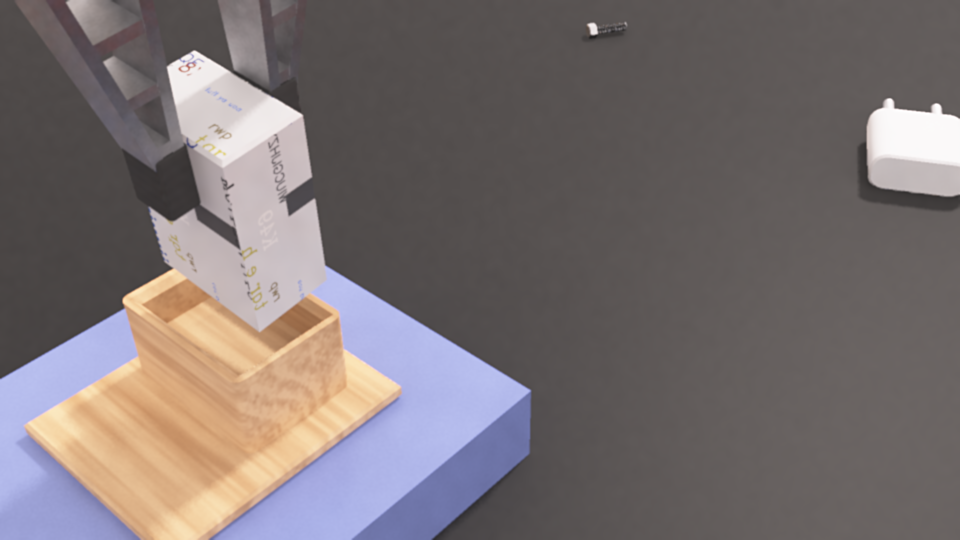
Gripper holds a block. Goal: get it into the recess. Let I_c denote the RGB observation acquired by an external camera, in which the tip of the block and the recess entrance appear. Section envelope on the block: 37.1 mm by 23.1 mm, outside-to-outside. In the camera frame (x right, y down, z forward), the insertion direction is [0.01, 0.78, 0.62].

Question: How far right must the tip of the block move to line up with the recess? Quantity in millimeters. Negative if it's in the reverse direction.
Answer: -5.5
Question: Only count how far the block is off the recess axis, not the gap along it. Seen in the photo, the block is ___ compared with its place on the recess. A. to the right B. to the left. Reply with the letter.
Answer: A
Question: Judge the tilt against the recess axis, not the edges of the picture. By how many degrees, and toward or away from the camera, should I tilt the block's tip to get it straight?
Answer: 8 degrees, toward the camera.
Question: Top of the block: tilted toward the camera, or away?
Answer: Toward
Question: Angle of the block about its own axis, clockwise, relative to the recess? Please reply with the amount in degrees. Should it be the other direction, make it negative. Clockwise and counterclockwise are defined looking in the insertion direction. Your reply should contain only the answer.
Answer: -1
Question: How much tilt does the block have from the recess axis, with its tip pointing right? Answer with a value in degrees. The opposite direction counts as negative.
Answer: +2
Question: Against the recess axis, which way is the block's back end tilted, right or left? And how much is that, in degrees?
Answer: 2° left
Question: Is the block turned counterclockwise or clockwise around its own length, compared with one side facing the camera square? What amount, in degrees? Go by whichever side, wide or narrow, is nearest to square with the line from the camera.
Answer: 32° counterclockwise
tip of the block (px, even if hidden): (245, 273)
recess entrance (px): (230, 306)
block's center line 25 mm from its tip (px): (229, 203)
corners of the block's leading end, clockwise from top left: (170, 263), (232, 221), (322, 282), (260, 330)
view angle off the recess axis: 51°
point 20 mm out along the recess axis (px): (218, 246)
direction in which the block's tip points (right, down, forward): [0.00, 0.69, 0.73]
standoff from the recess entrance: 10.0 mm
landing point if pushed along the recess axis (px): (251, 302)
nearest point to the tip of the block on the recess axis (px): (224, 277)
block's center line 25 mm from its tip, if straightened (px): (231, 193)
